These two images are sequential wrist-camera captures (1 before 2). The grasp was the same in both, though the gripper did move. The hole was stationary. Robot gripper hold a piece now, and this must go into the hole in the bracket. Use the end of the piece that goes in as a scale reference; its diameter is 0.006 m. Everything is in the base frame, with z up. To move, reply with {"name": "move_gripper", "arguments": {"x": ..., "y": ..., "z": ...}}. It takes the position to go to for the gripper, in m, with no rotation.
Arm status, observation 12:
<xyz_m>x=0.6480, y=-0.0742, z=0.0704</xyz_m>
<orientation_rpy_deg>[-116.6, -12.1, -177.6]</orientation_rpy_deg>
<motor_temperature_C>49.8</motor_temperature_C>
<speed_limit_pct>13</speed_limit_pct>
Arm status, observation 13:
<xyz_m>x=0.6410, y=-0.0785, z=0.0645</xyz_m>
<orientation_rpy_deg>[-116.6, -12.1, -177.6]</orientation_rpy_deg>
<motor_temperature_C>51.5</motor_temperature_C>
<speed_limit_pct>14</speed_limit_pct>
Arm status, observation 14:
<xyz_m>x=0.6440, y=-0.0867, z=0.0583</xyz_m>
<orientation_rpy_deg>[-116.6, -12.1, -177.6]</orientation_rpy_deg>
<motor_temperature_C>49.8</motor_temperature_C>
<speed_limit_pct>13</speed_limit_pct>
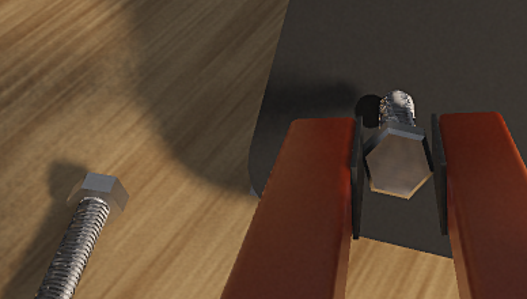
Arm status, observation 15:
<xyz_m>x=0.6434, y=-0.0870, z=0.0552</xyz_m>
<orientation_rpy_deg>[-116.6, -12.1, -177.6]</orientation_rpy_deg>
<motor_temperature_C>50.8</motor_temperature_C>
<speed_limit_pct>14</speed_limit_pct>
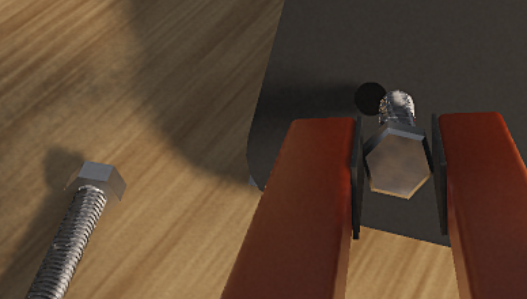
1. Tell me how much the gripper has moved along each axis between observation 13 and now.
x=0.0024, y=-0.0085, z=-0.0093
